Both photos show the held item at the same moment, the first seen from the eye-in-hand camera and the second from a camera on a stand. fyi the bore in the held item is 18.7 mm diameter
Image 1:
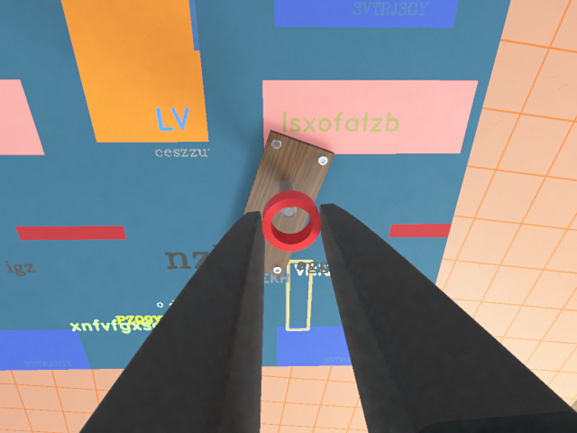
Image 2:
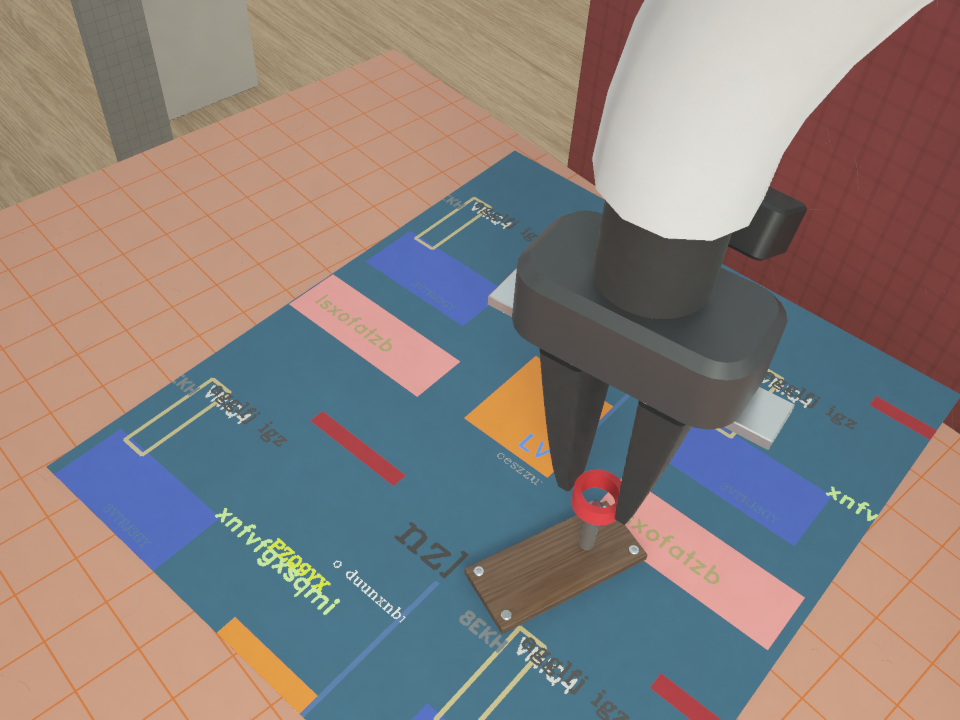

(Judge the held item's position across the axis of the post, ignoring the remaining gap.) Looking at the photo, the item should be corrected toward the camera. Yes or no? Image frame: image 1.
Yes
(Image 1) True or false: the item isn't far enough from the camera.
False
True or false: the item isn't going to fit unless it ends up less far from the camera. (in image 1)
True
